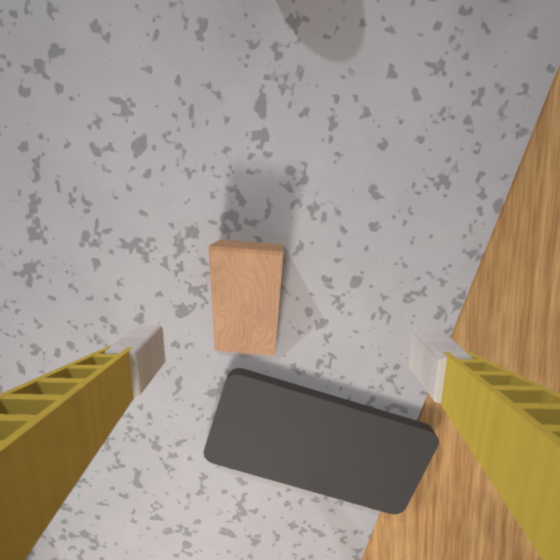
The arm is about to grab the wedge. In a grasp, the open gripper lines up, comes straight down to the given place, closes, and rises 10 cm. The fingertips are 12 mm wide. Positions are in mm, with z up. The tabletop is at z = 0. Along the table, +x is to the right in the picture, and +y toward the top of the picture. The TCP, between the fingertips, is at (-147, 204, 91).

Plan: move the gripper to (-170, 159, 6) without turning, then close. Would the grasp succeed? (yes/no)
no
